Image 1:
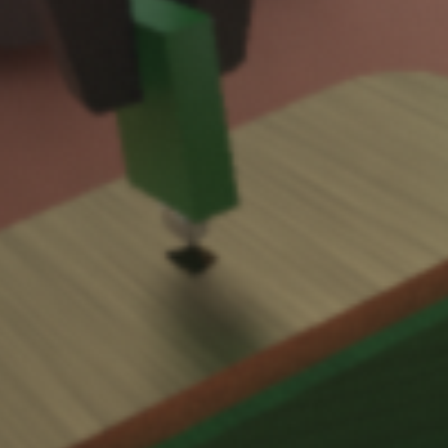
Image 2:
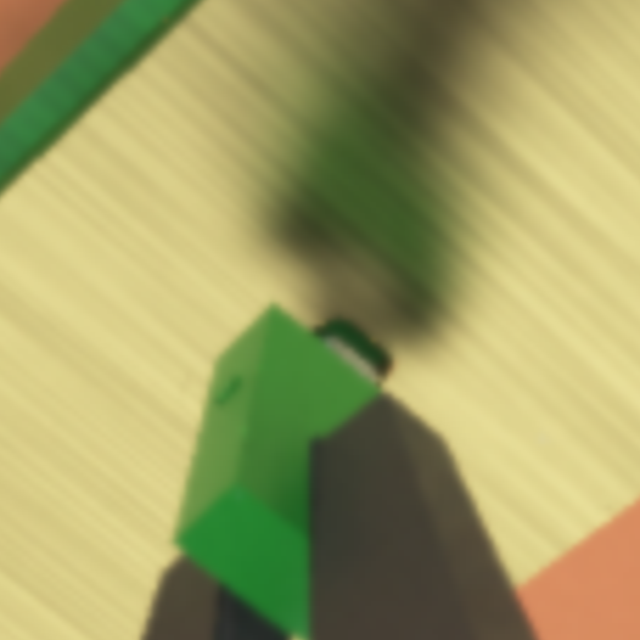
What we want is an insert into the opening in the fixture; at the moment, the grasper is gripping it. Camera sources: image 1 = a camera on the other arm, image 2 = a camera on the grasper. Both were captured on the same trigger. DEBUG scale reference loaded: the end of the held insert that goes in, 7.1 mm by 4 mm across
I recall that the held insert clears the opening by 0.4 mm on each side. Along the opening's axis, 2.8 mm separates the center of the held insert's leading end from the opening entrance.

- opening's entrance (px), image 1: (193, 257)
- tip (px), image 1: (189, 234)
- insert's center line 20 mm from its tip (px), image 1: (165, 89)
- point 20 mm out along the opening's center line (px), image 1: (162, 119)
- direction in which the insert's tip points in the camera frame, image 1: [0.14, 0.91, 0.38]
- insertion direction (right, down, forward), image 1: [0.18, 0.88, 0.44]
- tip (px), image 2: (339, 364)
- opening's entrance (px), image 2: (348, 357)
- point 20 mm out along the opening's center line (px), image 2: (320, 513)
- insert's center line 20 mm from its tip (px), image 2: (317, 506)
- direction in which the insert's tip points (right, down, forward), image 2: [0.08, -0.53, 0.84]
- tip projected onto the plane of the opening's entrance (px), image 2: (342, 344)
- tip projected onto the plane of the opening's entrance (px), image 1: (193, 253)
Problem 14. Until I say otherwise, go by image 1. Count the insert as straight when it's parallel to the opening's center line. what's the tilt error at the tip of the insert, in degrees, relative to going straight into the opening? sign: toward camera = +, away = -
+3°
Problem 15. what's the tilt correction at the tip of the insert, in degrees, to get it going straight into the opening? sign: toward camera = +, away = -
-3°
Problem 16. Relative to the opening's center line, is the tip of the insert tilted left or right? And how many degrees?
3° left
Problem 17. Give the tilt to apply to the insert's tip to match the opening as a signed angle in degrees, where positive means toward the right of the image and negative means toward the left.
+3°
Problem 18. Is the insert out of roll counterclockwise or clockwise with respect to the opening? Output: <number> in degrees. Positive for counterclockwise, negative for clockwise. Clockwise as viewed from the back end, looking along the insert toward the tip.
+2
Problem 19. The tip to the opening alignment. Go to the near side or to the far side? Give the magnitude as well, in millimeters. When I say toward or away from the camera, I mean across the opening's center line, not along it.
1 mm to the near side
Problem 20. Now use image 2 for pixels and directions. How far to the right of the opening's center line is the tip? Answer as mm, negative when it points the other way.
-1
